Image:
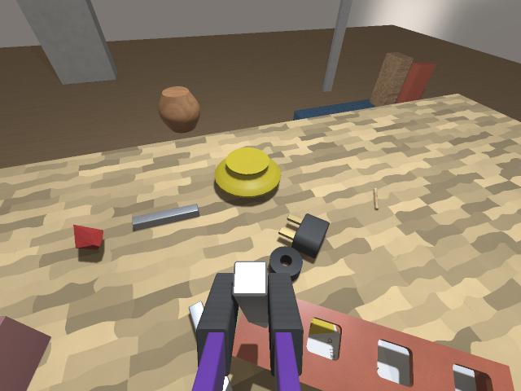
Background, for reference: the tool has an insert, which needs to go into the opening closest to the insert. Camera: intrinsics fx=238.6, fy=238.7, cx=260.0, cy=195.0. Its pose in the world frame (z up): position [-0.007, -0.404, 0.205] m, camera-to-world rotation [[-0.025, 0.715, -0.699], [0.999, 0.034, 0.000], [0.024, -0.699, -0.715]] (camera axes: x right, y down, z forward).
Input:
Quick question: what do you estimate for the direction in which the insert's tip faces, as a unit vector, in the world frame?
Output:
[-0.17, 0.05, -0.98]
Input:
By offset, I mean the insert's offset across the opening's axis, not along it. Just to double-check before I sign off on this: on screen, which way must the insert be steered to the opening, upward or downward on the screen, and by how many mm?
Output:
Upward, 3.3 mm
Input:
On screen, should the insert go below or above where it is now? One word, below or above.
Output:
above
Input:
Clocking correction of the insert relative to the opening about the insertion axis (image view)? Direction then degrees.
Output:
CW 17 deg
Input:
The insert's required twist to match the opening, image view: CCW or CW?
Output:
CW
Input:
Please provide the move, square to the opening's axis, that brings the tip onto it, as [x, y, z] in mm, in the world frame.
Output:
[-3.3, 0.5, 0.6]
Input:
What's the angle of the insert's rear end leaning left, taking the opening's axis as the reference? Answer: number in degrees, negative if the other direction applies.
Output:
0
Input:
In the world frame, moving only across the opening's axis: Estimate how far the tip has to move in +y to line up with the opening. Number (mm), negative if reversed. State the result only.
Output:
0.5
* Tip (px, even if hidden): [258, 311]
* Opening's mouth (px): [261, 316]
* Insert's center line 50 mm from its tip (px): [253, 291]
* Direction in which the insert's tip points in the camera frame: [0.03, 0.56, 0.83]
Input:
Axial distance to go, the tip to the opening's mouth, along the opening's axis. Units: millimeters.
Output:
Can't tell exactly when looking along the axis: probably 26 to 47 mm. A side view would help.
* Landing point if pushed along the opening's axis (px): [260, 321]
